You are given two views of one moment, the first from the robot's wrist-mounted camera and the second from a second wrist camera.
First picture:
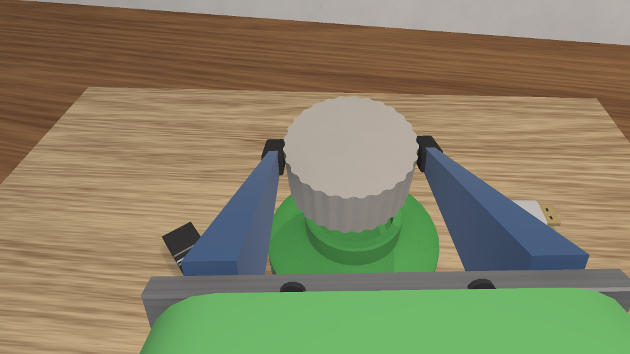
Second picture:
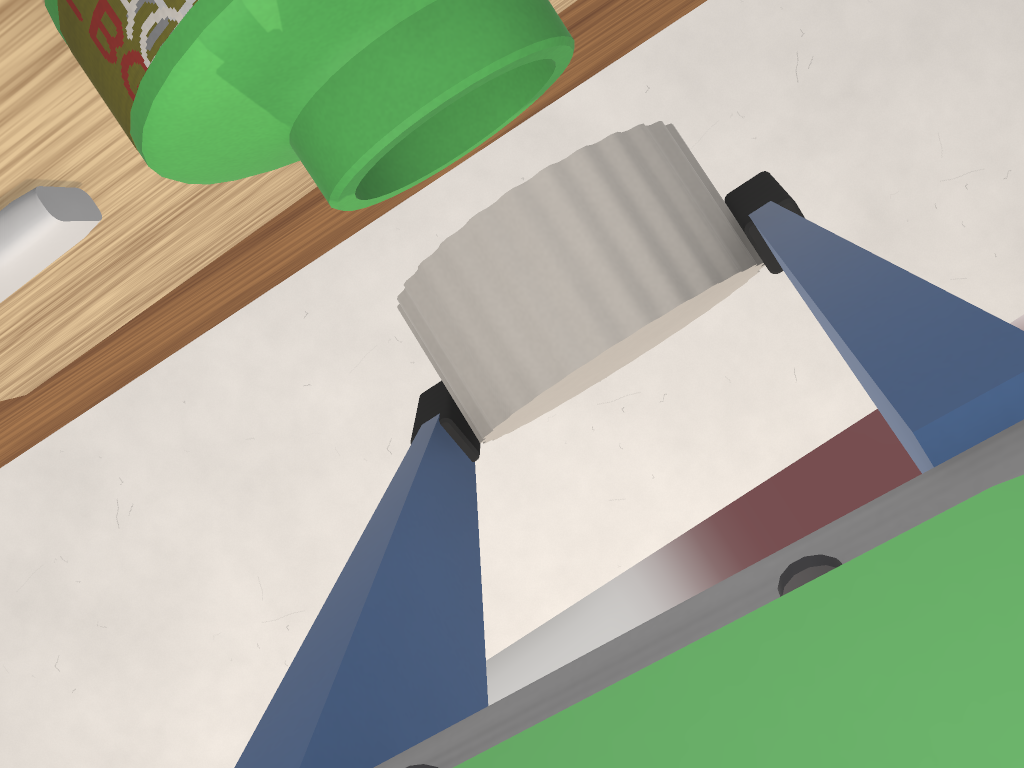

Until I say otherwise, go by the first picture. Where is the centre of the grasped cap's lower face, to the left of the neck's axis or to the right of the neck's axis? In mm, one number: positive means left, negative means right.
2.9
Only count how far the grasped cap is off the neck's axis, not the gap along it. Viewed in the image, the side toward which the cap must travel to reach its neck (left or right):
Right
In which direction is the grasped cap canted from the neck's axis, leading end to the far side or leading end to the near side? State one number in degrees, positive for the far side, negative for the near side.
9
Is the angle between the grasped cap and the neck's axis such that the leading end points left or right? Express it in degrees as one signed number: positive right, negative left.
0
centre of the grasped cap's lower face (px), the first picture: x=348, y=180
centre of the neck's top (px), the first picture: x=353, y=209
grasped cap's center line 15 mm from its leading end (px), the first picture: x=349, y=158
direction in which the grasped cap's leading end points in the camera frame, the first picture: [0.05, 0.59, 0.81]
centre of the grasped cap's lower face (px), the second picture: x=537, y=224
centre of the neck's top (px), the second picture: x=455, y=132
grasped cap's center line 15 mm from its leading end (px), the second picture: x=586, y=301
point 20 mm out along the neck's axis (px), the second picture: x=523, y=236
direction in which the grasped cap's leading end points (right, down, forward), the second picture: [-0.53, -0.84, 0.10]
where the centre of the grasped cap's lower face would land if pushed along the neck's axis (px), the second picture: x=470, y=122
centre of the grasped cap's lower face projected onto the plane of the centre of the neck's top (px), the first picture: x=347, y=208
